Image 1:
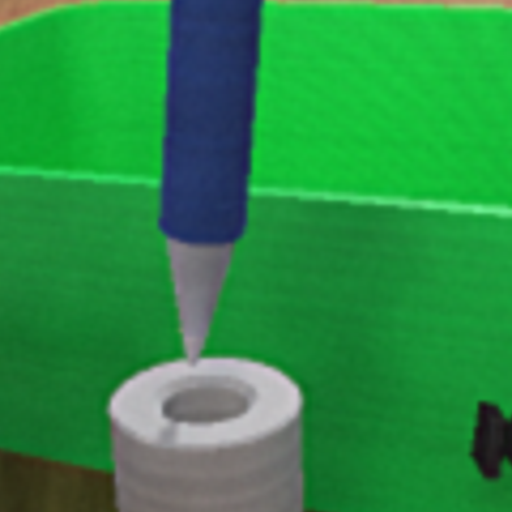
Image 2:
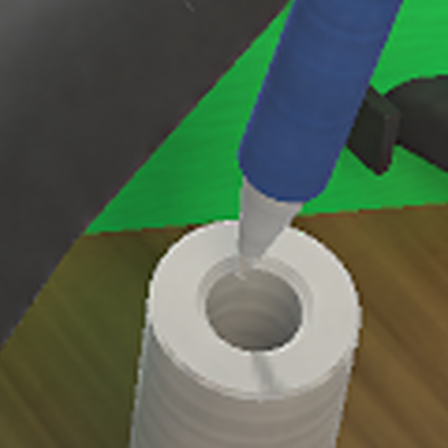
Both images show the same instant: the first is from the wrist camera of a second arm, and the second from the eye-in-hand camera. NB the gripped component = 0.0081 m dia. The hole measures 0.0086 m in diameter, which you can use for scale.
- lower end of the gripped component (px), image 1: (192, 364)
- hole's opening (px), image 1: (204, 398)
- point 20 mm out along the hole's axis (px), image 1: (193, 203)
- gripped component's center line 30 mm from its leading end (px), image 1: (212, 67)
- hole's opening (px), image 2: (255, 303)
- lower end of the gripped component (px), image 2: (240, 274)
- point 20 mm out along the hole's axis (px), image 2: (281, 148)
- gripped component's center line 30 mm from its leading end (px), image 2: (333, 37)
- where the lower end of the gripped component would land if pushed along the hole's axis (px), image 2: (236, 297)
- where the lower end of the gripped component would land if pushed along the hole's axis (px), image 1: (194, 392)

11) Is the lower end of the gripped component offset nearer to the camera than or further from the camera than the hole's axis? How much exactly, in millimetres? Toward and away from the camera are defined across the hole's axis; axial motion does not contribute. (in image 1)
further, 1.4 mm

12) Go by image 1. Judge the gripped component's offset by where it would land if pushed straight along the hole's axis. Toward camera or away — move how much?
1.4 mm toward the camera.

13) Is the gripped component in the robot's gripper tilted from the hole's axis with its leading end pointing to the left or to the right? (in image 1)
left

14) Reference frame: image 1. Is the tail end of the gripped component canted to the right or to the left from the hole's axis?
right

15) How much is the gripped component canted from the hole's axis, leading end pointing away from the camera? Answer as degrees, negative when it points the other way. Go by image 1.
+5

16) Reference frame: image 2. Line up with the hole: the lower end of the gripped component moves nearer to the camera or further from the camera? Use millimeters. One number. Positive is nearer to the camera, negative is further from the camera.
+0.3
